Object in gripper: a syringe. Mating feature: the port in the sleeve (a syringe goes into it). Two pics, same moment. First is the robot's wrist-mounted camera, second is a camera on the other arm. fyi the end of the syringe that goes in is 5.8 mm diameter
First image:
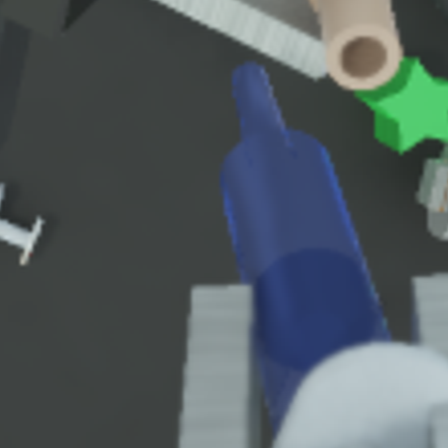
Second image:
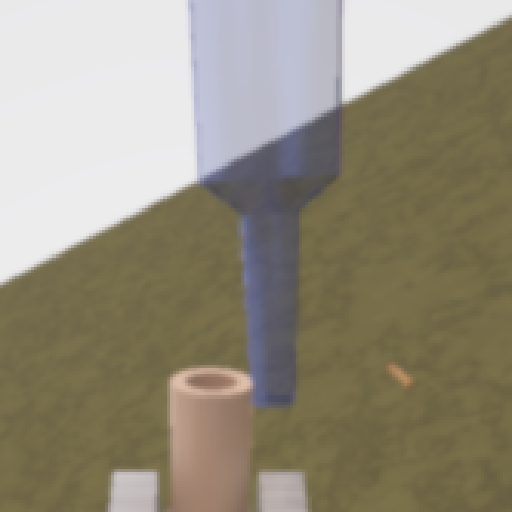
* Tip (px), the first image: [248, 78]
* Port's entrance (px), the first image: [363, 57]
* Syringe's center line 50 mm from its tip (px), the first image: [321, 339]
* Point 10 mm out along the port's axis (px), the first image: [371, 100]
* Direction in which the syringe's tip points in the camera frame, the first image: [-0.20, -0.70, 0.68]
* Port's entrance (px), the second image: [211, 381]
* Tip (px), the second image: [273, 402]
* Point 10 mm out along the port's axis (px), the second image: [213, 300]
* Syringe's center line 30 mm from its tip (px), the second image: [267, 83]
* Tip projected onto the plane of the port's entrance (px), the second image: [272, 426]
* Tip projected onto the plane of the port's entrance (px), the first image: [248, 66]

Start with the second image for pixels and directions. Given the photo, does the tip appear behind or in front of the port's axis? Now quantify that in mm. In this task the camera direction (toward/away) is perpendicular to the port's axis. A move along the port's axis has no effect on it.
In front, 14.2 mm

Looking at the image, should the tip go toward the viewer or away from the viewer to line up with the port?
Away

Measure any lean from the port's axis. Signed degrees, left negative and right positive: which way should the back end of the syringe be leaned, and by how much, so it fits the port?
+4°

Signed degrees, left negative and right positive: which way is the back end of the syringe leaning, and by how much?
-4°

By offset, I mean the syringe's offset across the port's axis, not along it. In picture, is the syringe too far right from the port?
Yes

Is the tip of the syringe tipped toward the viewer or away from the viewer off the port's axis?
Toward

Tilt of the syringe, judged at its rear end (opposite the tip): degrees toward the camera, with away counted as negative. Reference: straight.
-6°

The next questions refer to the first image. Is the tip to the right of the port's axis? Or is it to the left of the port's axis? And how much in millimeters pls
Left, 15.9 mm
